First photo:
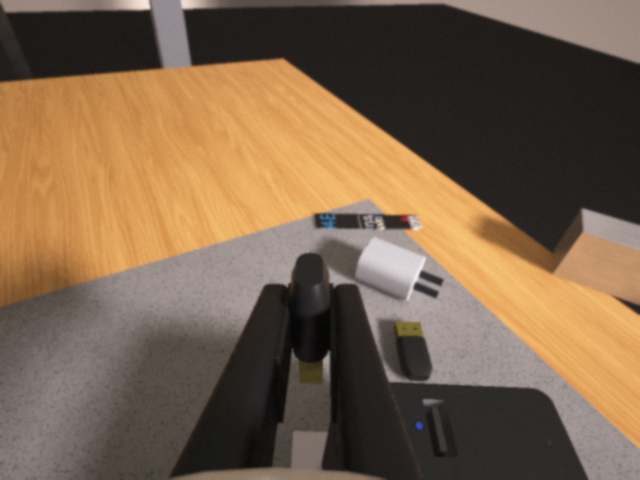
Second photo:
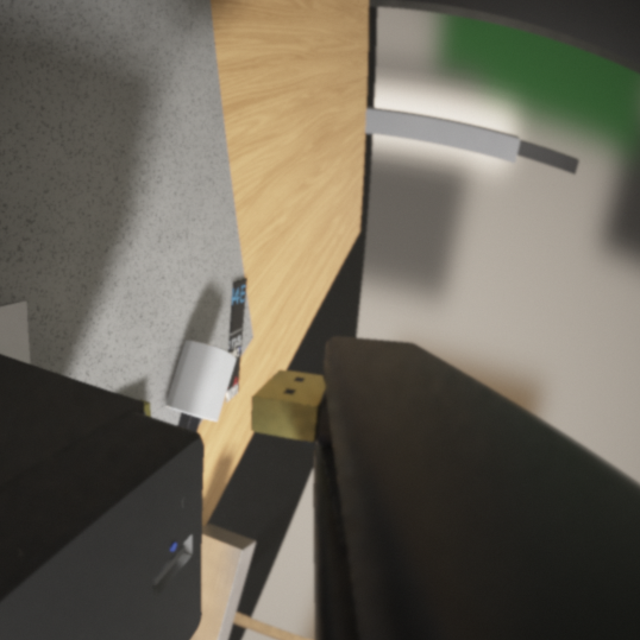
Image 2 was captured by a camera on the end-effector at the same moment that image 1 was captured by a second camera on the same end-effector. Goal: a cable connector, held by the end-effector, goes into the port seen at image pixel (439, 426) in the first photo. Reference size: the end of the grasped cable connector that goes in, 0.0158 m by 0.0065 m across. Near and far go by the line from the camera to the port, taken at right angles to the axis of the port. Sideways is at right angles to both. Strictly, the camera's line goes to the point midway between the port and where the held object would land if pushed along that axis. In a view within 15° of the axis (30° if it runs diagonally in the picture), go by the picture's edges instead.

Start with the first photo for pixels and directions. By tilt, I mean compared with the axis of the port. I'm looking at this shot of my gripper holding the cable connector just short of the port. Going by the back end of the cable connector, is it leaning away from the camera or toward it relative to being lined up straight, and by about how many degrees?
Away from the camera, 2°
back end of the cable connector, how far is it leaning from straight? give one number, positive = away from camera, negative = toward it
+2°
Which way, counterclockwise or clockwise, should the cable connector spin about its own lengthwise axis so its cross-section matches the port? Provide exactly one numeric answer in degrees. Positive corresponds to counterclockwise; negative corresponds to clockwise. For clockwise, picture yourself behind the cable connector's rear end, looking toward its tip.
0
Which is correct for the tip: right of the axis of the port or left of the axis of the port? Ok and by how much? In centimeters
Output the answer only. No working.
4.10 cm left
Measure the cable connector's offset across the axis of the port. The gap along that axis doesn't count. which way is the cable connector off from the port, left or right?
left
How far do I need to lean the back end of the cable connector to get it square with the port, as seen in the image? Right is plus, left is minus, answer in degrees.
6°
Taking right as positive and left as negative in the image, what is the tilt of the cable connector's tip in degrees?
6°
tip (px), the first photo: [312, 359]
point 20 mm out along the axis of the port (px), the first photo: [461, 395]
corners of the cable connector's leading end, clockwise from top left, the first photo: [302, 338], [323, 338], [323, 384], [299, 384]
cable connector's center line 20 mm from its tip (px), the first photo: [310, 314]
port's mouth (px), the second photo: [173, 566]
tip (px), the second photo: [265, 397]
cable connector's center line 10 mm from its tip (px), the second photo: [318, 406]
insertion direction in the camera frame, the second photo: [-0.93, -0.26, 0.24]
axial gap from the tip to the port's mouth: 1.21 cm
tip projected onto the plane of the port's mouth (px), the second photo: [208, 382]
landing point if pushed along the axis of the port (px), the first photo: [310, 380]
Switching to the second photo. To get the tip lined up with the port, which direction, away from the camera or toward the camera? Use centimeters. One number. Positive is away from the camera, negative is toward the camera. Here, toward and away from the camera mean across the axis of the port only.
+1.52
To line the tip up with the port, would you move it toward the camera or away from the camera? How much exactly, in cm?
1.52 cm away
